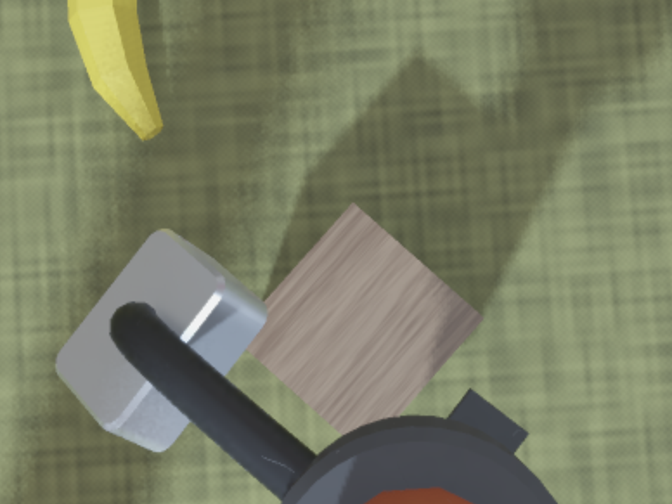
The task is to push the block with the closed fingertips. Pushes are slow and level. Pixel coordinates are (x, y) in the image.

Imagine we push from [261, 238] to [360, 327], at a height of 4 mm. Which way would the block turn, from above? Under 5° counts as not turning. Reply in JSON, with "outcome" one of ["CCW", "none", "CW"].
{"outcome": "none"}
